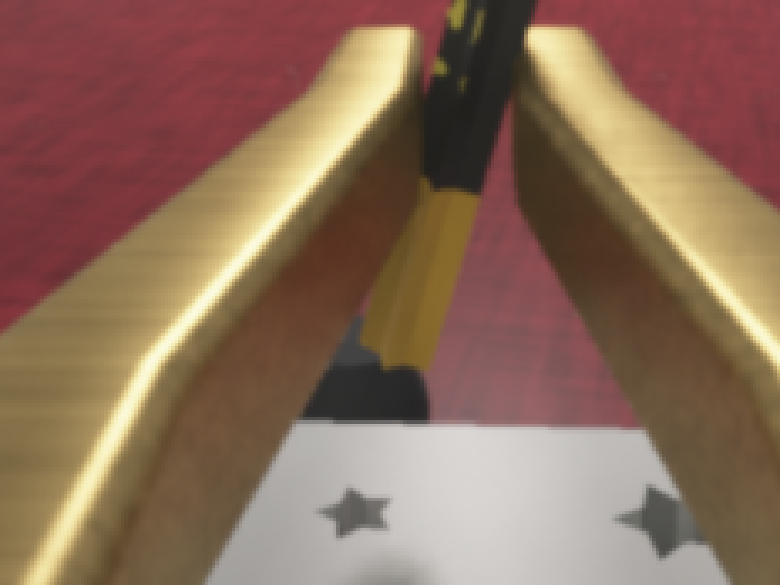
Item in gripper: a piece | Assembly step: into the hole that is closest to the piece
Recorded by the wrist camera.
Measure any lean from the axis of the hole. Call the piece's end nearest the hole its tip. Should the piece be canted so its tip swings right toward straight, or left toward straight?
Right
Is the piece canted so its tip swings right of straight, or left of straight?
Left
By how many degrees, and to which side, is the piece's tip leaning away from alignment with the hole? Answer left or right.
15.0 degrees, left
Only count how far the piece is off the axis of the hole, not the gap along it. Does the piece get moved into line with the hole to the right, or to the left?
left
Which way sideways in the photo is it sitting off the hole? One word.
right
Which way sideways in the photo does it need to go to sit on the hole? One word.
left
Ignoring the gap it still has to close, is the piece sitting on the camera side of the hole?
No
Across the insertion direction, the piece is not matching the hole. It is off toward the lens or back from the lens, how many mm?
Back from the lens, 8.4 mm.
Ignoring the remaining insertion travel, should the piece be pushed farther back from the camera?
No.
